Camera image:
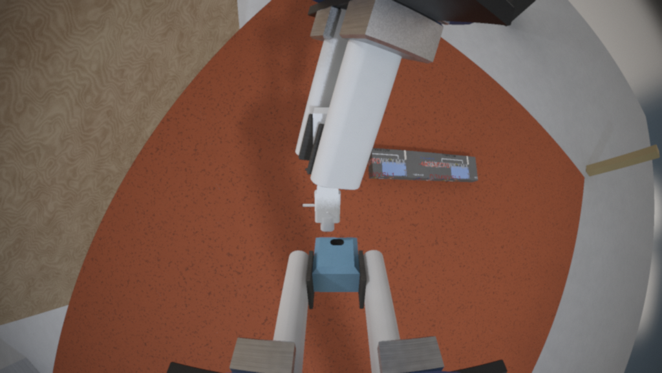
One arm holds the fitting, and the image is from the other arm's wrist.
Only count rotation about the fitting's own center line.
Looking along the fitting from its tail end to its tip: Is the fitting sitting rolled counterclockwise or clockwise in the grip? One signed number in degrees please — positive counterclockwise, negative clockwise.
-19
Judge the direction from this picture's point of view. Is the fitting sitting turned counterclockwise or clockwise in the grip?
clockwise
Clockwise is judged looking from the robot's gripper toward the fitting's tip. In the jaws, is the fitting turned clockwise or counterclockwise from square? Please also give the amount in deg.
clockwise, 19°
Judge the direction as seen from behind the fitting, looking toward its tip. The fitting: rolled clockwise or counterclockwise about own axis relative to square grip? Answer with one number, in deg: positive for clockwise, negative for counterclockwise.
19
